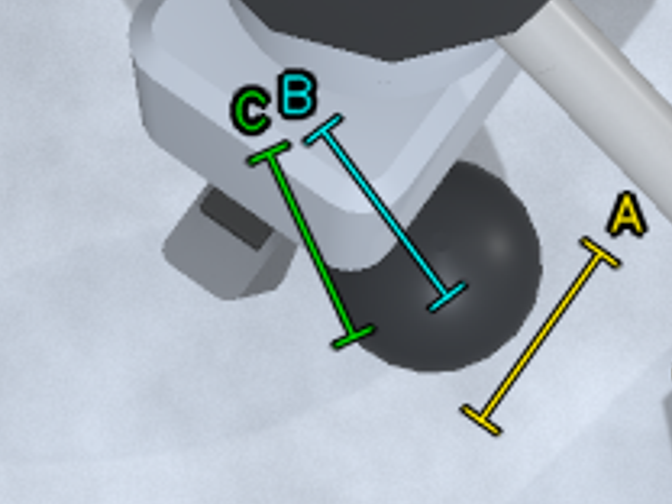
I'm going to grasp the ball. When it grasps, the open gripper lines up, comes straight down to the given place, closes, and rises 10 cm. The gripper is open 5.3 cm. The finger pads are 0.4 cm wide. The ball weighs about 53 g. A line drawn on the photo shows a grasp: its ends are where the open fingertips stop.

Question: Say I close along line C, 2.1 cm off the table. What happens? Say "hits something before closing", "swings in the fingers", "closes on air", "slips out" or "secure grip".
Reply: hits something before closing
